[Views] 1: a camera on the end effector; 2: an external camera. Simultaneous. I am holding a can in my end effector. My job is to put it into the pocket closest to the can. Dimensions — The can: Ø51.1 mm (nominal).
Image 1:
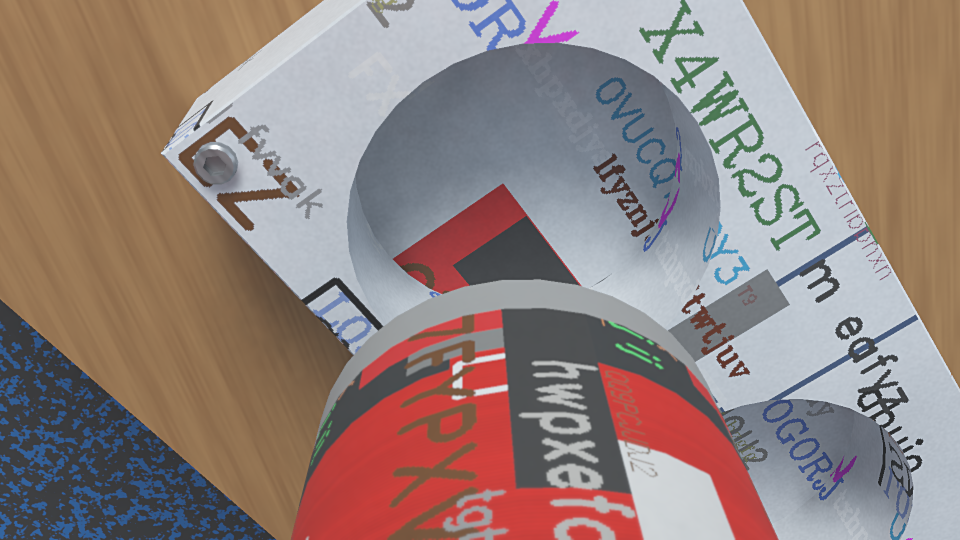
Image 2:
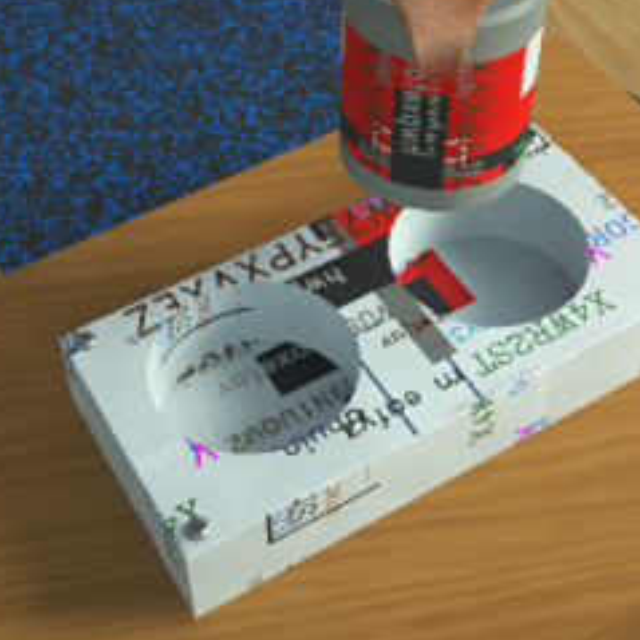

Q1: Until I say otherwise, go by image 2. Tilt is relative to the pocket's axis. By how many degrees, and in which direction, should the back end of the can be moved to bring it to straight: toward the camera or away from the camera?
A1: 3°, toward the camera

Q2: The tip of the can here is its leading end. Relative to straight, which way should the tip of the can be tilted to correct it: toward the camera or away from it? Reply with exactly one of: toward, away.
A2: away

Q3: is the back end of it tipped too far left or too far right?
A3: right

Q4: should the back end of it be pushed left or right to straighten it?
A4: left

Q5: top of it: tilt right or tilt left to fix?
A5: left

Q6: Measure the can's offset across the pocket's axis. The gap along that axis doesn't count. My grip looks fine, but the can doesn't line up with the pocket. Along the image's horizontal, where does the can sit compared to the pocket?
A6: To the left of it.

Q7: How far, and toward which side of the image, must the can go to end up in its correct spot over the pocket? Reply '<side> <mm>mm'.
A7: right 16.9mm

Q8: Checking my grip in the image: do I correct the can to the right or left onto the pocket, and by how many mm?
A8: Right, 16.9 mm

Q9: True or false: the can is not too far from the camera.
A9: False

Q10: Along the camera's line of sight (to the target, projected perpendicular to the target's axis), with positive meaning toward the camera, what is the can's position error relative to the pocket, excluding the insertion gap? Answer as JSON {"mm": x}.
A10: {"mm": -5.7}
